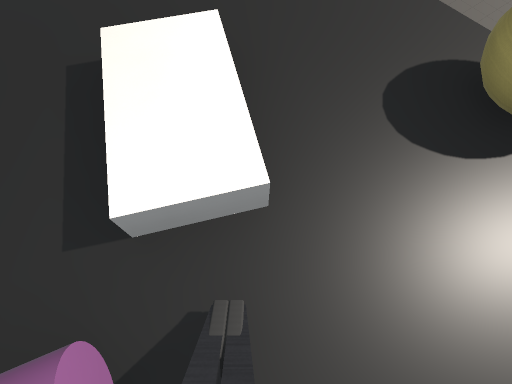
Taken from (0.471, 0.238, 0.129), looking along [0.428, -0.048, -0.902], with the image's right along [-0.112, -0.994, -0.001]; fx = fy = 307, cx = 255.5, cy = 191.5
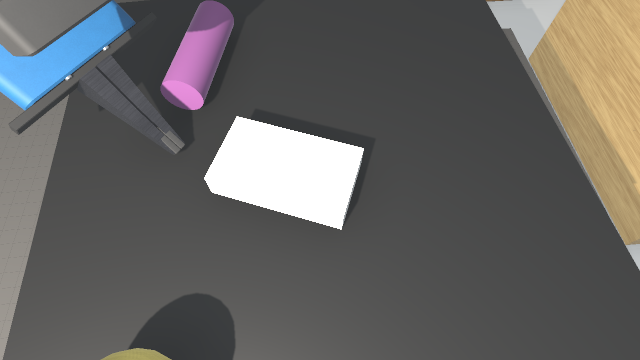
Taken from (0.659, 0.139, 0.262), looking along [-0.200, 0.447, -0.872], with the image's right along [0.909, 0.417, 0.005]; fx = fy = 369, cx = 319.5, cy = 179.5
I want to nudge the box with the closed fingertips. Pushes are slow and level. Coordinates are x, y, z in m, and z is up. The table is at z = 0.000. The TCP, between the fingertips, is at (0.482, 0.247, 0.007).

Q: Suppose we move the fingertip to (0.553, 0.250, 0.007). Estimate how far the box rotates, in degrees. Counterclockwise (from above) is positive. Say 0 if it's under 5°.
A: 6
